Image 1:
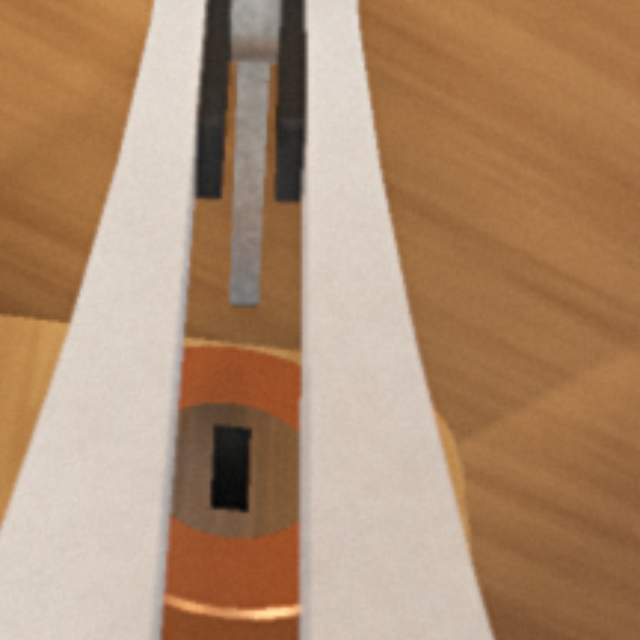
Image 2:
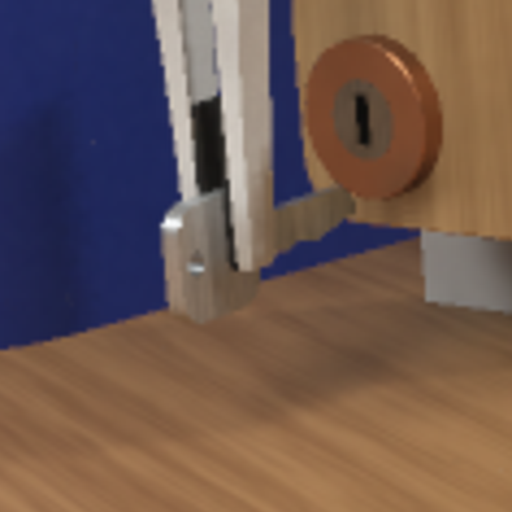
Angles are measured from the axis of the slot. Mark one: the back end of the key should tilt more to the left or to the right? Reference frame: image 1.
right
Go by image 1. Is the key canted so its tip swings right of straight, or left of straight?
Right
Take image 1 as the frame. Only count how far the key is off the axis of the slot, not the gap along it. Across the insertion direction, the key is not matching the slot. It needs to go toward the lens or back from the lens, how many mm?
Toward the lens, 14.4 mm.
